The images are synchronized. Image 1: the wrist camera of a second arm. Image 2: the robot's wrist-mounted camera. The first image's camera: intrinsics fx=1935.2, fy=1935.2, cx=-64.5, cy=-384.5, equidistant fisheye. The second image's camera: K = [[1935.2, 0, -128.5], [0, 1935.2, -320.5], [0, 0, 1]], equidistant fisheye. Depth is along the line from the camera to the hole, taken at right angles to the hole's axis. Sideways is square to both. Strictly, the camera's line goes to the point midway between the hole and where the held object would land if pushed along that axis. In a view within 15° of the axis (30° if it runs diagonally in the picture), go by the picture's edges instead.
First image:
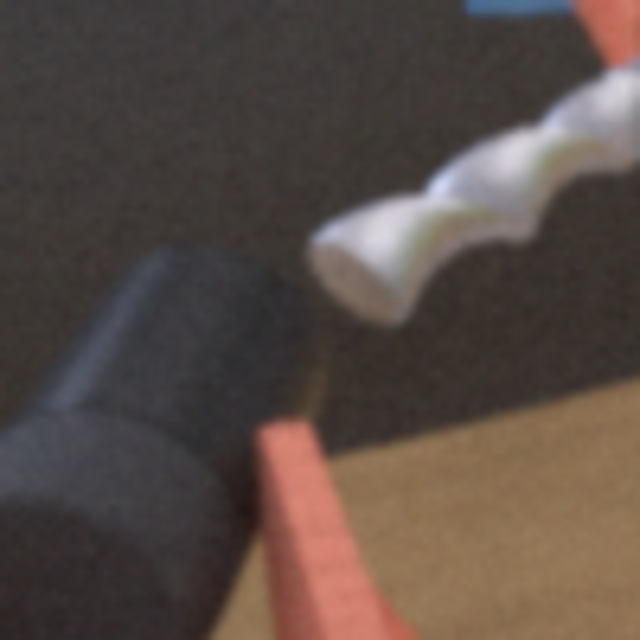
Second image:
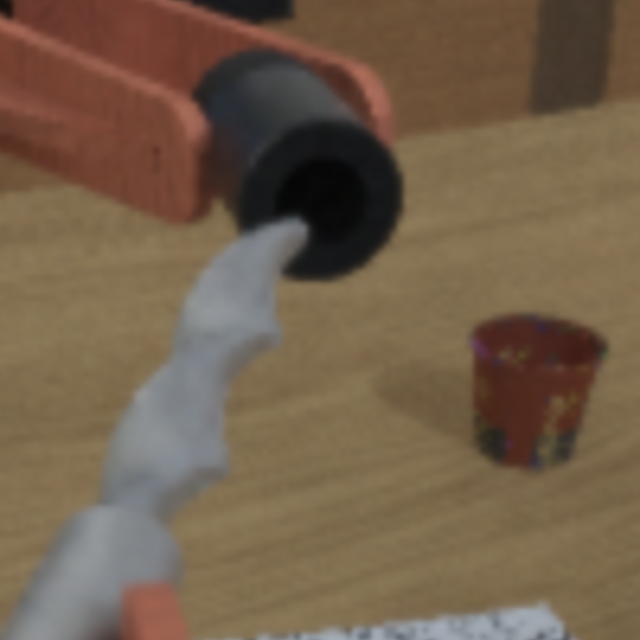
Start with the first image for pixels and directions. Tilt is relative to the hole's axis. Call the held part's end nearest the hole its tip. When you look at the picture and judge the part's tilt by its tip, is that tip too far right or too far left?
The tip is too far left.
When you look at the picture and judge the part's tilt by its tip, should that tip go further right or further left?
The tip should go further right.
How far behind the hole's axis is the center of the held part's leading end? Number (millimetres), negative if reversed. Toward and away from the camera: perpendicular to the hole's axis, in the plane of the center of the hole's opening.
-3.4
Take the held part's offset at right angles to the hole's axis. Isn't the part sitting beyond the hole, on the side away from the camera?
No
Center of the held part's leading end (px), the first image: (353, 281)
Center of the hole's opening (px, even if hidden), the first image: (209, 352)
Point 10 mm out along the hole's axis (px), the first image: (243, 294)
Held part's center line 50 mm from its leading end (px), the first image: (621, 120)
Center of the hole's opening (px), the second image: (321, 202)
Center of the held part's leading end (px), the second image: (266, 250)
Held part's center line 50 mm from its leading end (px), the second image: (126, 545)
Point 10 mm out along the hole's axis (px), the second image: (344, 231)
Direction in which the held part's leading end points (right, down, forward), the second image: [0.36, -0.11, 0.93]
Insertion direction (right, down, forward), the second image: [0.02, 0.00, 1.00]
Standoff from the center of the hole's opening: 12.6 mm
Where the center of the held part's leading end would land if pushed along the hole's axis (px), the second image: (242, 211)
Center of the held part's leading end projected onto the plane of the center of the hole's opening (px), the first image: (321, 355)
